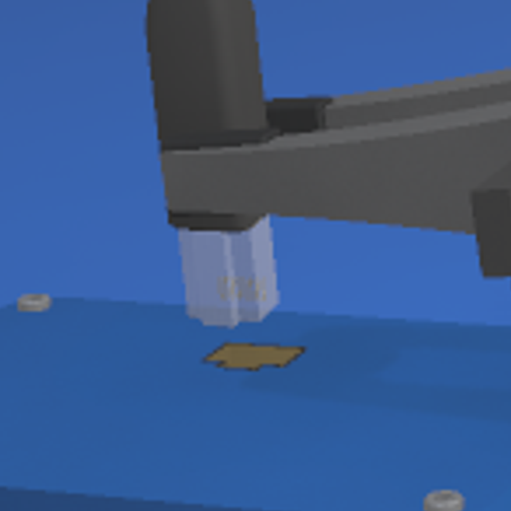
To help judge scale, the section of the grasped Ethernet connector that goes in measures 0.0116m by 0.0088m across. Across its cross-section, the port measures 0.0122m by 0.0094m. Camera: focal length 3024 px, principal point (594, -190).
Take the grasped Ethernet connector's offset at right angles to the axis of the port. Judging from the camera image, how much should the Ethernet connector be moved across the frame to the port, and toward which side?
2.6 mm toward the right

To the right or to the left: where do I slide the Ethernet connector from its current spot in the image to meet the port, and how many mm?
To the right, 2.6 mm

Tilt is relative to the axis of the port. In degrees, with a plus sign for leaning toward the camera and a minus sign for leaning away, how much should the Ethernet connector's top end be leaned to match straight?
-5°

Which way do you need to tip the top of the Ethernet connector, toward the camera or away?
away

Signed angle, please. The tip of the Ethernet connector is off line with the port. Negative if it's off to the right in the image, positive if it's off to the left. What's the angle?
-3°

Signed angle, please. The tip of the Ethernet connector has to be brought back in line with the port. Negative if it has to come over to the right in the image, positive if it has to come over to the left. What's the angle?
3°
